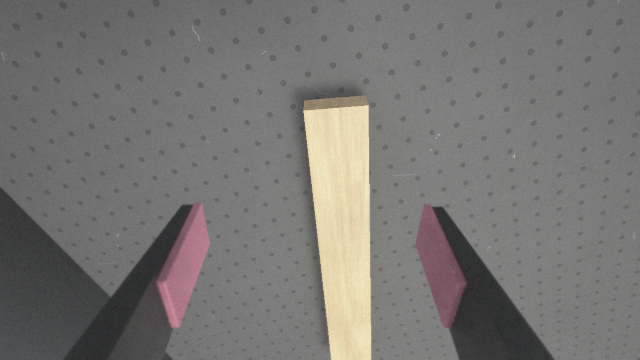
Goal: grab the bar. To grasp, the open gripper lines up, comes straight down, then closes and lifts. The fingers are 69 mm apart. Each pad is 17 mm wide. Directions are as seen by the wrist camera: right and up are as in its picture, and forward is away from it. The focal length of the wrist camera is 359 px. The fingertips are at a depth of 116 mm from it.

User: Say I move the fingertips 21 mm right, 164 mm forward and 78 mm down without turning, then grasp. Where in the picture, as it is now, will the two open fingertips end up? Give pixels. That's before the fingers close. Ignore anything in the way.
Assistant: (299, 297) and (388, 298)

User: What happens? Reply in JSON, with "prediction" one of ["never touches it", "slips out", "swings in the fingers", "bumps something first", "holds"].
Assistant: {"prediction": "holds"}

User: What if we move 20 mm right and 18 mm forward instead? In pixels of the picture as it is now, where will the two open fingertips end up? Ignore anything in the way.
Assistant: (274, 217) and (457, 218)

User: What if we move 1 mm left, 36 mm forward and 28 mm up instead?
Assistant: (230, 146) and (393, 148)
